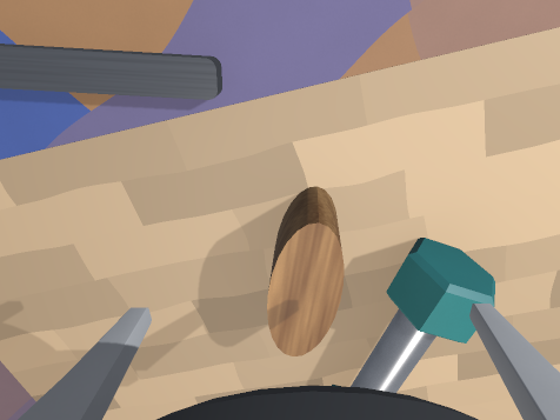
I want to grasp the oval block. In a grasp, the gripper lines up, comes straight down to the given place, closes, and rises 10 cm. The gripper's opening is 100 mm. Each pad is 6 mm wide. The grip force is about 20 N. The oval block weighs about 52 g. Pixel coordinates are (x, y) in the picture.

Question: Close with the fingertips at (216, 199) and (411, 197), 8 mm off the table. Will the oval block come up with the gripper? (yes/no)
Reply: no
